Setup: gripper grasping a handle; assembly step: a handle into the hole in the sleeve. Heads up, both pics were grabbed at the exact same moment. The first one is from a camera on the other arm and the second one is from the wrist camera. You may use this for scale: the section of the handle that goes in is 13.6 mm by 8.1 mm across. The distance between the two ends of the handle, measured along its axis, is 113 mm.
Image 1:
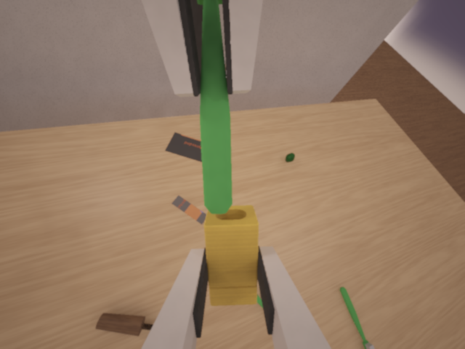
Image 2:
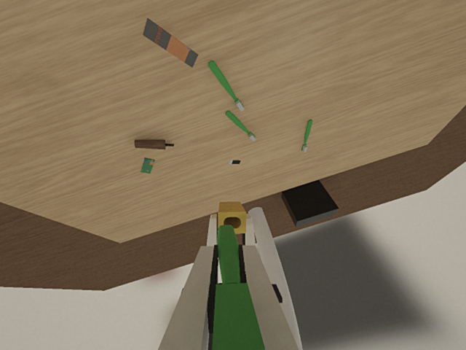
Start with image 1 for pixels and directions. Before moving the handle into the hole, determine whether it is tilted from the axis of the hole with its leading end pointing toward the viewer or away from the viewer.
toward

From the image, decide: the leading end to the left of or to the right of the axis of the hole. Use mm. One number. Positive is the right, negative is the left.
-6.2

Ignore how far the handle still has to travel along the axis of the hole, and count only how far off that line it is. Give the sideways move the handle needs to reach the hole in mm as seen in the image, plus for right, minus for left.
+6.2 mm

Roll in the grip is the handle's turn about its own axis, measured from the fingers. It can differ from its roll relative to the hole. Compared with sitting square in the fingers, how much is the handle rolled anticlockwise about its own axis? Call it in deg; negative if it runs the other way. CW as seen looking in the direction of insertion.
0

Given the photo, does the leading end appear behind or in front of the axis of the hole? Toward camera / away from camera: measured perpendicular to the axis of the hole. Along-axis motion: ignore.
in front

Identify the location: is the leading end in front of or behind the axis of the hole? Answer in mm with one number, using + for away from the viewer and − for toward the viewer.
-3.6
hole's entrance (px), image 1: (231, 214)
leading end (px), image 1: (218, 212)
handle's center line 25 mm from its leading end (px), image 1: (216, 160)
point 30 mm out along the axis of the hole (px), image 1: (229, 156)
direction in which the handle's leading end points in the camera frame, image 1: [0.02, 0.98, 0.17]
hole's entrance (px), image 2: (232, 222)
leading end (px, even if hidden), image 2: (225, 228)
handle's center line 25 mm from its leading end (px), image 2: (226, 236)
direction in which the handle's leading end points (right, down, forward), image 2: [-0.07, 0.08, 0.99]
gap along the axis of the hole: 3.6 mm
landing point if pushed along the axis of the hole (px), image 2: (225, 227)
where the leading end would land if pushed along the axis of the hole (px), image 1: (218, 218)

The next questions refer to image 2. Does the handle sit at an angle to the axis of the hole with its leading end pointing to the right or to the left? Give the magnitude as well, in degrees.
left, 1°

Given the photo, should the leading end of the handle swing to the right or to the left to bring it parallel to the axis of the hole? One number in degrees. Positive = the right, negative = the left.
1

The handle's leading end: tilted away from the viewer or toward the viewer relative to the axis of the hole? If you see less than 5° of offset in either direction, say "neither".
away

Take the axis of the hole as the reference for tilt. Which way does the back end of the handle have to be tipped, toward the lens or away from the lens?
Away from the lens
